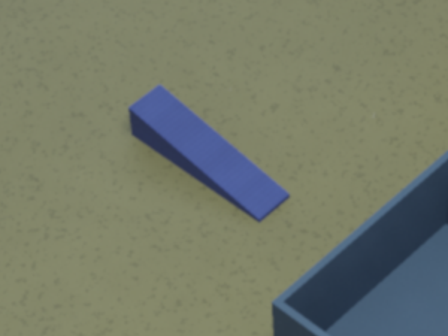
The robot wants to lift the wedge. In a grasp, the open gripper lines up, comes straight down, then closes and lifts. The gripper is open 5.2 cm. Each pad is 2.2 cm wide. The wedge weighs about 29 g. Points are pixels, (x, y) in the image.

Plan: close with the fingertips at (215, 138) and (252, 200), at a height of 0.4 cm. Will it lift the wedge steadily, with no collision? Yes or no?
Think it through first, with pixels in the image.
Way in: a finger hits the wedge at (191, 120).
Answer: No
